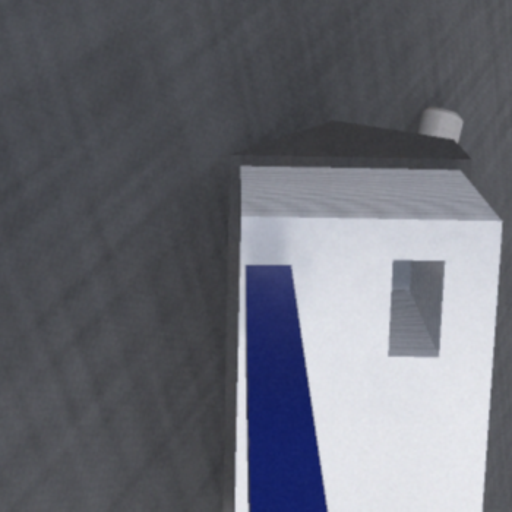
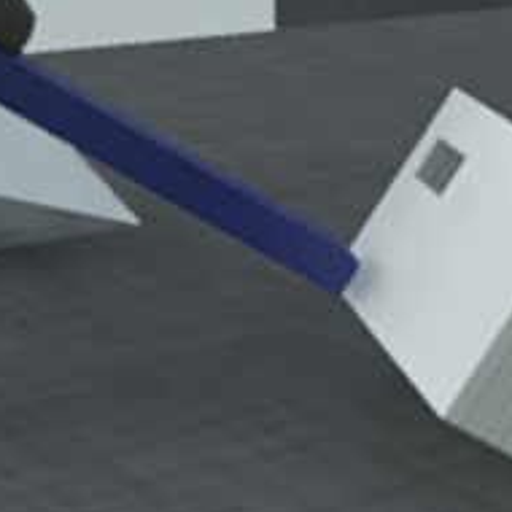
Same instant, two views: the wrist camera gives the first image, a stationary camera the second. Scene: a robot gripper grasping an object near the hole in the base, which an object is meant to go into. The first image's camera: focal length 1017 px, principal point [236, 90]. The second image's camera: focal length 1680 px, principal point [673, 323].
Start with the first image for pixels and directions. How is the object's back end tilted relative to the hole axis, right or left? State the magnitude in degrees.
0°
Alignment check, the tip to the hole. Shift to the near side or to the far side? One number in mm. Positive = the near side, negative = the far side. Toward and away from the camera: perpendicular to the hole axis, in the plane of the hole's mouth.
-8
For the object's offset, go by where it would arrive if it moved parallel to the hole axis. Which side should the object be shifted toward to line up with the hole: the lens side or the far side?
the far side
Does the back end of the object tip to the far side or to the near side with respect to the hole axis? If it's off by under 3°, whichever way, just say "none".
none
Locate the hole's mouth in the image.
[416, 309]
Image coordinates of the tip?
[267, 309]
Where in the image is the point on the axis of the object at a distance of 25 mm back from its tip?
[273, 384]
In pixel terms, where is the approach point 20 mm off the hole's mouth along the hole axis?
[440, 365]
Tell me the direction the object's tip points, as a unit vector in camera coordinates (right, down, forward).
[0.00, -0.19, 0.98]
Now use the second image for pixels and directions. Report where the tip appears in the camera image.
[342, 269]
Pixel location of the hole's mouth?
[440, 166]
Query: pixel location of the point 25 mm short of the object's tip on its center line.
[216, 197]
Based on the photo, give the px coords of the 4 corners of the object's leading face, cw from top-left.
[341, 247], [360, 266], [344, 292], [325, 271]
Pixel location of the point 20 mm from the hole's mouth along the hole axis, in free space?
[343, 105]
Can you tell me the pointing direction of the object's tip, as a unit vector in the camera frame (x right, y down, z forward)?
[0.73, 0.46, 0.51]
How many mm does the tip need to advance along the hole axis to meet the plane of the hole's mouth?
4 mm
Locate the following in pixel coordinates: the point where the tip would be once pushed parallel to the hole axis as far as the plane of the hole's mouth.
[362, 280]
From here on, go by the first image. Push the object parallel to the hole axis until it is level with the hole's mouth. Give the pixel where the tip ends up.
[267, 298]
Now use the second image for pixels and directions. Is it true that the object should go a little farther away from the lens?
No
